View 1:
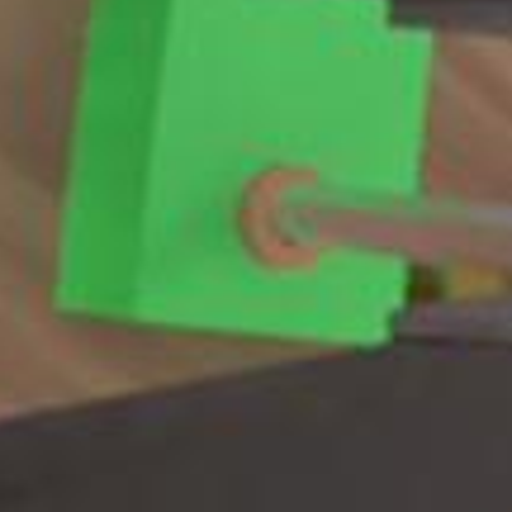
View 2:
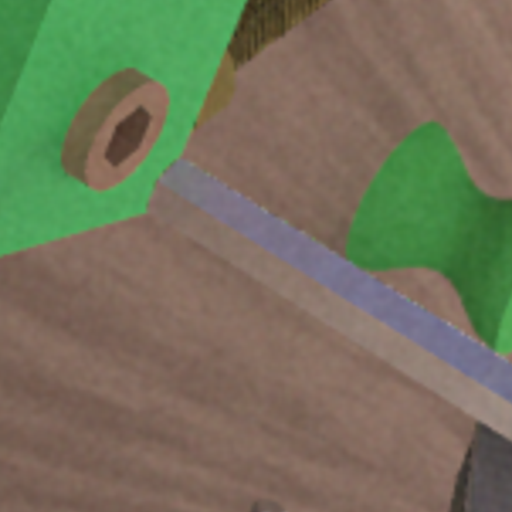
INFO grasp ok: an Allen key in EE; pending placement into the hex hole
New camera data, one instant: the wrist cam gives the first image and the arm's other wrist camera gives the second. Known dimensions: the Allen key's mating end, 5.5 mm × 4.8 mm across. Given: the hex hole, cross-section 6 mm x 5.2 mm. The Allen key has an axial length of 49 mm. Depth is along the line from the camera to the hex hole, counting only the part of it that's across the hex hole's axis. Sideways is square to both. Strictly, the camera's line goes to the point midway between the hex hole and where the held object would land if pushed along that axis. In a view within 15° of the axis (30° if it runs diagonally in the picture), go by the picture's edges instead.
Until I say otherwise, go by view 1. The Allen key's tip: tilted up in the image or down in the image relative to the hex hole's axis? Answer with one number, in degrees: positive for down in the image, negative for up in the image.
-3
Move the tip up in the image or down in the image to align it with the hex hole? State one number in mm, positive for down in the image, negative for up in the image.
0
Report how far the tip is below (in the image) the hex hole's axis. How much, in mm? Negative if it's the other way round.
0
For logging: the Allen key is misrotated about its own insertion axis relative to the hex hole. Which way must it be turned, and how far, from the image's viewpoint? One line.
clockwise 9 degrees
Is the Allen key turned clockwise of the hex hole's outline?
No.
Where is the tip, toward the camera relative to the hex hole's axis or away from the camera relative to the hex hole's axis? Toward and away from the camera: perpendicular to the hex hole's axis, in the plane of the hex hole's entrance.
Toward
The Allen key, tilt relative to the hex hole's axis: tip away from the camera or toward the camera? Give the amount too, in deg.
Toward, 3 degrees
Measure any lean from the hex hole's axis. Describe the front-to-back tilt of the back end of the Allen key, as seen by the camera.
Leaning away from the camera
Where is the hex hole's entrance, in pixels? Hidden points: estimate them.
(294, 217)
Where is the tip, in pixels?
(292, 211)
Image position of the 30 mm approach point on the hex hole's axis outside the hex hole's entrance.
(480, 225)
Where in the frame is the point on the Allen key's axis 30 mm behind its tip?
(505, 240)
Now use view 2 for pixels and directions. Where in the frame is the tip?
(165, 184)
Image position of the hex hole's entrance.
(128, 136)
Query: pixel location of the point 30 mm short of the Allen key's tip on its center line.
(477, 379)
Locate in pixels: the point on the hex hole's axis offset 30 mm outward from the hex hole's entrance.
(424, 313)
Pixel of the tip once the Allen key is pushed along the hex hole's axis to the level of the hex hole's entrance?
(97, 142)
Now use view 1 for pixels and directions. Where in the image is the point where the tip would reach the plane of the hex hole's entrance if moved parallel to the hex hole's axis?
(254, 209)
